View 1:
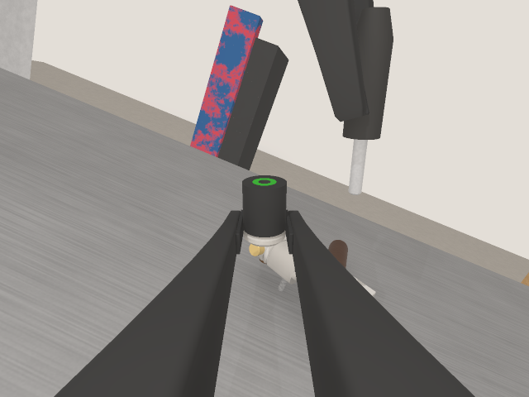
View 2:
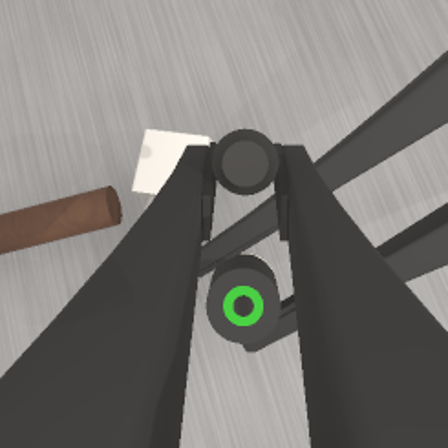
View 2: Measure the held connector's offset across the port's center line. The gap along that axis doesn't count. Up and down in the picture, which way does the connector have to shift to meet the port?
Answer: Down
